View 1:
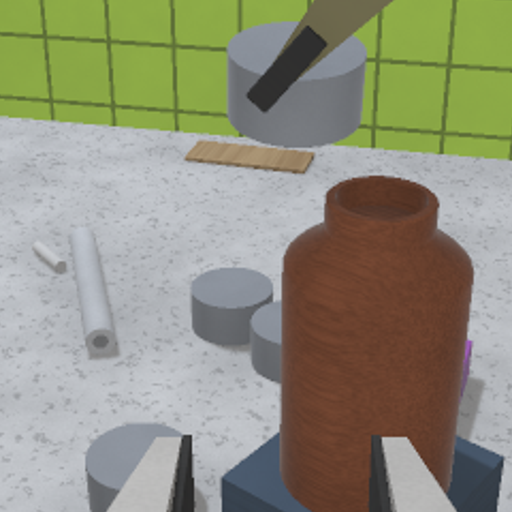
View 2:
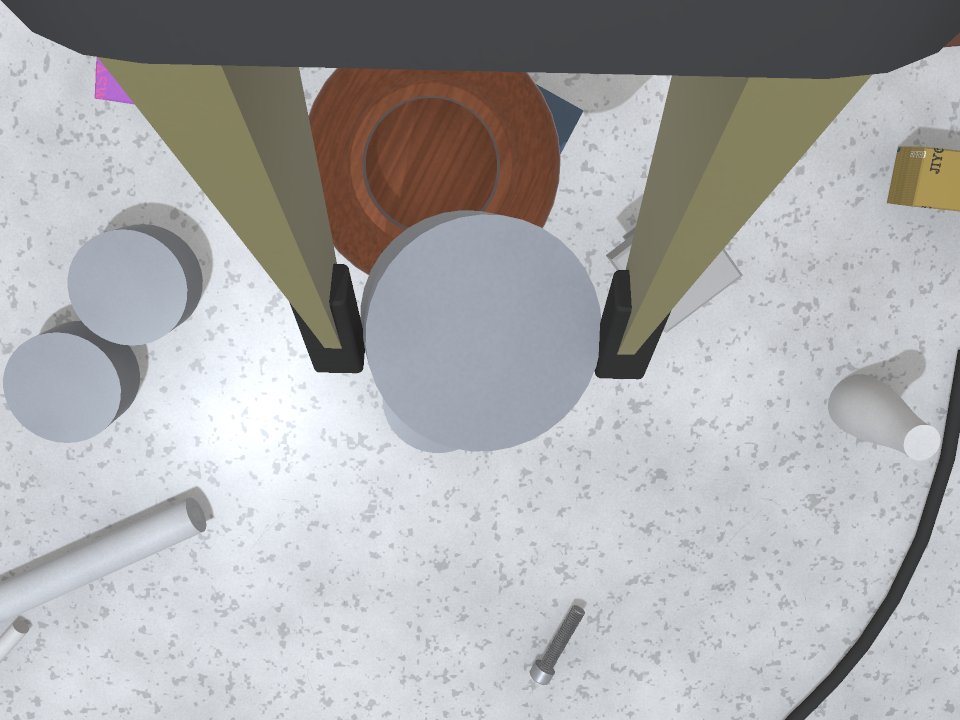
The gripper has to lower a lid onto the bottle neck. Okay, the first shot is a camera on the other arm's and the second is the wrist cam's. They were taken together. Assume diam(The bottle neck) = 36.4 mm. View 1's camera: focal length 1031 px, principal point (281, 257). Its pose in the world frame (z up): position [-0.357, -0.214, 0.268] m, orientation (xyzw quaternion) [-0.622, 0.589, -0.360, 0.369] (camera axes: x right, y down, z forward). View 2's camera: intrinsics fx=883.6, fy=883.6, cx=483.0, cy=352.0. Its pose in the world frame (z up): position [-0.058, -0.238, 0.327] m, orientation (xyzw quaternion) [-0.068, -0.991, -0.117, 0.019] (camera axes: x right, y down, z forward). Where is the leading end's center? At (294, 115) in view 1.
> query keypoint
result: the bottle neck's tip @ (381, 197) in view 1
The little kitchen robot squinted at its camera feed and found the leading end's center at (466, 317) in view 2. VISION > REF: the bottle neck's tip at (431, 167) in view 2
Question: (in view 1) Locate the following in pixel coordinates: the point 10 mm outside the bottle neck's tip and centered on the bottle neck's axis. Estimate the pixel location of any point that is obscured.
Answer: (383, 168)
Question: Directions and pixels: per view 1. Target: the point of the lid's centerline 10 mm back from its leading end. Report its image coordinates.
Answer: (295, 85)
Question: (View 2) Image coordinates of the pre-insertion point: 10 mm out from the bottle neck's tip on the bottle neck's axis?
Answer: (431, 168)
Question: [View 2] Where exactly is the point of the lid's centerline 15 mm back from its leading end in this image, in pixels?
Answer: (479, 329)
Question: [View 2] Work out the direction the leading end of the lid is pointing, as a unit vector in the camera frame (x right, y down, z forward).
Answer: [-0.18, -0.19, 0.97]
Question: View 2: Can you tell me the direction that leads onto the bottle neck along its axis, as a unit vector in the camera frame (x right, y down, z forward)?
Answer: [-0.05, -0.23, 0.97]
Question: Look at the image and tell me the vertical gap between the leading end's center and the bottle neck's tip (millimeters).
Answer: 28
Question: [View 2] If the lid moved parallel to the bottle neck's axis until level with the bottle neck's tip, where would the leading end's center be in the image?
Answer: (462, 293)
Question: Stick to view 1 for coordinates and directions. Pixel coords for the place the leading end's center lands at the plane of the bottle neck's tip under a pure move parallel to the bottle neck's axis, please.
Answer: (292, 198)
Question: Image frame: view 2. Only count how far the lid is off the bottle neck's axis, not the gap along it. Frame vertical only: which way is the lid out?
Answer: Toward the bottom
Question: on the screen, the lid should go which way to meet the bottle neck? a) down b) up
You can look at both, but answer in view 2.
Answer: b
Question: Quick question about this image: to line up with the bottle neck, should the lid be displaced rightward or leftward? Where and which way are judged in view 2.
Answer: It should be displaced leftward.
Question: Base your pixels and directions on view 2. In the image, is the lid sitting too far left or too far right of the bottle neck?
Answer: Right
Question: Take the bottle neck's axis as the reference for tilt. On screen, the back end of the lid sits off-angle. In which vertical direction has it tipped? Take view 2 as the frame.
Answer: Up
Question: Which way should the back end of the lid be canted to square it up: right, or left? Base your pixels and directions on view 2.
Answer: It should be canted left.
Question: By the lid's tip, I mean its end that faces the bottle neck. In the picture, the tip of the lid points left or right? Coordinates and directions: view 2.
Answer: left
